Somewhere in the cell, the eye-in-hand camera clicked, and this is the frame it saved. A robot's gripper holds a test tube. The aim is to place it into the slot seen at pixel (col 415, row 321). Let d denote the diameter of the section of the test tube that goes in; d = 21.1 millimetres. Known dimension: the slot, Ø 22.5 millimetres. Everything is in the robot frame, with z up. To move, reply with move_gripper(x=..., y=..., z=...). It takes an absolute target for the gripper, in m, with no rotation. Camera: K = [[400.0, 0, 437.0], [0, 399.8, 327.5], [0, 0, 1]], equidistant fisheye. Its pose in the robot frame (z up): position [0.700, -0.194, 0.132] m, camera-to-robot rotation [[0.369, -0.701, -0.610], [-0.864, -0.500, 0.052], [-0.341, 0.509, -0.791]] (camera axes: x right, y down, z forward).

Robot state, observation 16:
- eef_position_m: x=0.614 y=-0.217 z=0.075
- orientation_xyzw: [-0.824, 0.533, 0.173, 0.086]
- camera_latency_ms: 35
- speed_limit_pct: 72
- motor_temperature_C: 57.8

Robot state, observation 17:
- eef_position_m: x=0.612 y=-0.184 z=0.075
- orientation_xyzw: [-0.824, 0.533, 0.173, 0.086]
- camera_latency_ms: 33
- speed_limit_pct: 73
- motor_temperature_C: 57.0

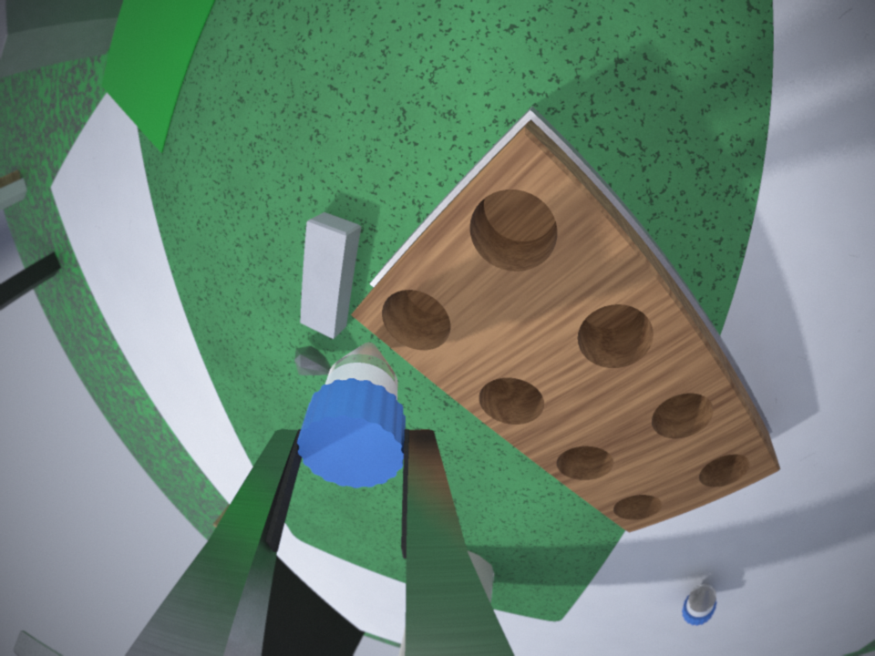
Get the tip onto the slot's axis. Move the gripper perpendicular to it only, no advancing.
move_gripper(x=0.630, y=-0.194, z=0.075)
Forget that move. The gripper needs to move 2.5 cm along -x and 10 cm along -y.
move_gripper(x=0.587, y=-0.284, z=0.075)
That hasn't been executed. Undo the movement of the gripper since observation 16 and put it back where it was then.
move_gripper(x=0.614, y=-0.217, z=0.075)
